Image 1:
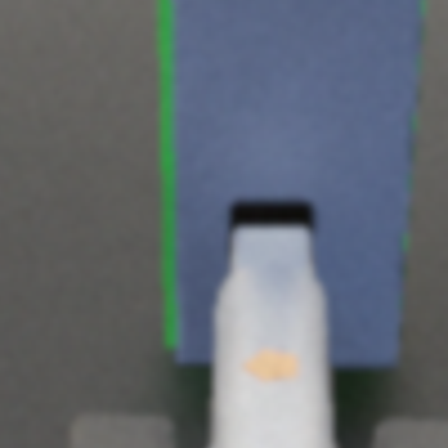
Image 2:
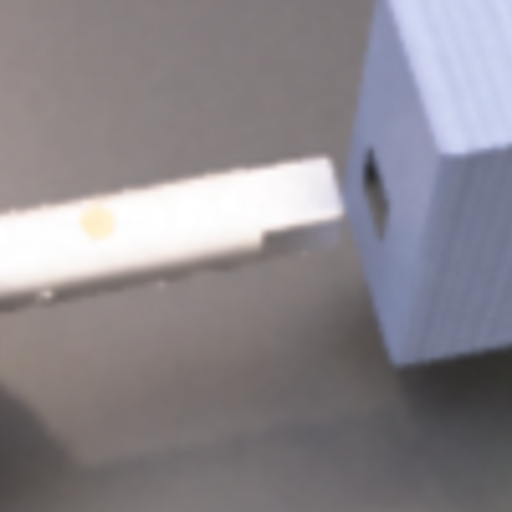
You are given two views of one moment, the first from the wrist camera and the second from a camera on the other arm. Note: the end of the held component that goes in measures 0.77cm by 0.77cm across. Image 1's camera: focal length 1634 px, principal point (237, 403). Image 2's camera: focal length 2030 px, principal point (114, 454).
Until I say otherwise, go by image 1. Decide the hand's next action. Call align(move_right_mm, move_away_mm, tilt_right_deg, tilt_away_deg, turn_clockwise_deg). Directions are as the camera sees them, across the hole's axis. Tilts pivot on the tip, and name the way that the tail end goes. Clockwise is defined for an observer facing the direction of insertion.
align(0.0, 0.0, 0, 0, 0)
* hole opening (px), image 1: (271, 237)
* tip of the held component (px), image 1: (271, 261)
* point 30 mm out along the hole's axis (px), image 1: (271, 404)
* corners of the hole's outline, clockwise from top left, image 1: (228, 198), (315, 199), (312, 275), (227, 274)
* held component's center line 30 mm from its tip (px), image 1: (271, 436)
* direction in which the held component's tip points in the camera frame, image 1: [0.02, -0.56, 0.83]
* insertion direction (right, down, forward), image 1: [0.02, -0.56, 0.83]
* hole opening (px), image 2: (375, 194)
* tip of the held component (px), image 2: (333, 202)
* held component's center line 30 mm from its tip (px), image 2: (68, 252)
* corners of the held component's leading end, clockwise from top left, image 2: (327, 154), (345, 212), (338, 249), (321, 191)
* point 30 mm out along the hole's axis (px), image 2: (111, 244)
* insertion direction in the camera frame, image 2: [0.98, -0.19, 0.08]
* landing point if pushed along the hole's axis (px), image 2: (375, 194)
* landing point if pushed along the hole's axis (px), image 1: (271, 237)
